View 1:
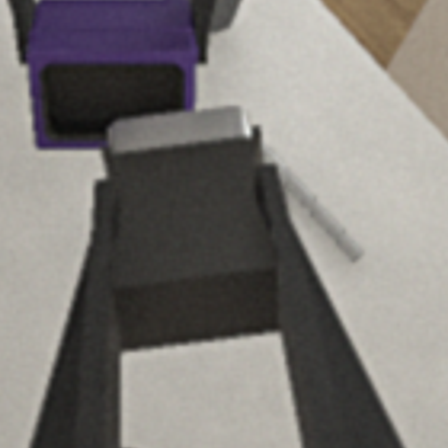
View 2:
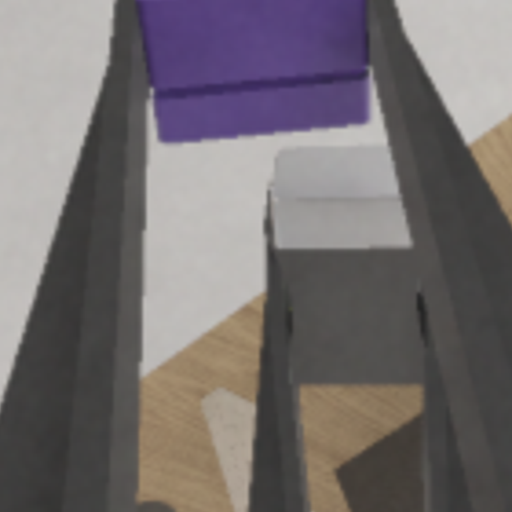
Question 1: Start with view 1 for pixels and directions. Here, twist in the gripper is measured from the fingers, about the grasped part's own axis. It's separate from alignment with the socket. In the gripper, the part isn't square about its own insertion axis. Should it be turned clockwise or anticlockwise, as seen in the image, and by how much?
clockwise, 3°

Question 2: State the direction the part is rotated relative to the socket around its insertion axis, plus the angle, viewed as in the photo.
counterclockwise, 8°

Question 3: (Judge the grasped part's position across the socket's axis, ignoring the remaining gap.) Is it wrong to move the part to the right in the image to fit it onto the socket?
Yes

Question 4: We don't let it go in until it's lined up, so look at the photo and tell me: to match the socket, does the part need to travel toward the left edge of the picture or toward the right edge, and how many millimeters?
Toward the left edge, 11.7 mm

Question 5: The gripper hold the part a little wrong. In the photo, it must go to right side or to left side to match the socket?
Left side
